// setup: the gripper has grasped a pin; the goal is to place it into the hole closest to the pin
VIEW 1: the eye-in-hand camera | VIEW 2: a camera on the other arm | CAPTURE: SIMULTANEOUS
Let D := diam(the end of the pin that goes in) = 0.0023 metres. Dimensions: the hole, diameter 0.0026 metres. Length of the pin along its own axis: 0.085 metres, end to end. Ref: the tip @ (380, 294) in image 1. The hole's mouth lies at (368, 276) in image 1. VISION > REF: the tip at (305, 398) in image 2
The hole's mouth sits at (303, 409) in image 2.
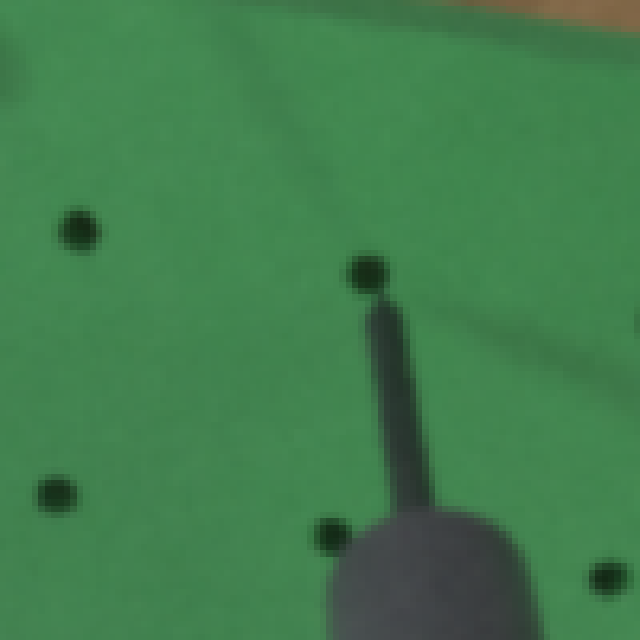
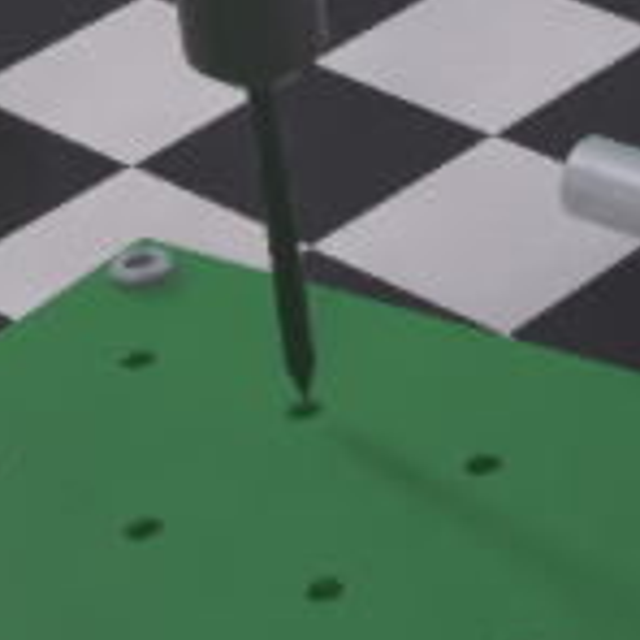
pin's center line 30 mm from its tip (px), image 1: (425, 572)
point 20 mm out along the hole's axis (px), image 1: (330, 410)
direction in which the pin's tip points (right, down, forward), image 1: [-0.22, -0.56, 0.80]
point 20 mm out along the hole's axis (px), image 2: (251, 172)
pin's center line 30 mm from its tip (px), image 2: (258, 66)
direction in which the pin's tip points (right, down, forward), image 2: [0.05, 0.73, 0.68]
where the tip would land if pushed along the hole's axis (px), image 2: (308, 414)
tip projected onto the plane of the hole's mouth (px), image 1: (382, 286)
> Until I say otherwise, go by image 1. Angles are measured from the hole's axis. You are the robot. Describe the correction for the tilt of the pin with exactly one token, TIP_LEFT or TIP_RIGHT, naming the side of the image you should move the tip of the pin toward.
TIP_RIGHT
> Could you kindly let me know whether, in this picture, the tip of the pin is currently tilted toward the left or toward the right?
The tip is tilted toward the left.
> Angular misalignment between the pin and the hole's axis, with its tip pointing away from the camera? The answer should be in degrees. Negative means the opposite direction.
-3
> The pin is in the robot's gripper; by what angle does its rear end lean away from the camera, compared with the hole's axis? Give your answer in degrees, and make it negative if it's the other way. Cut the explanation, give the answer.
+3
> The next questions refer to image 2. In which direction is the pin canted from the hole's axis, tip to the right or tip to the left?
left
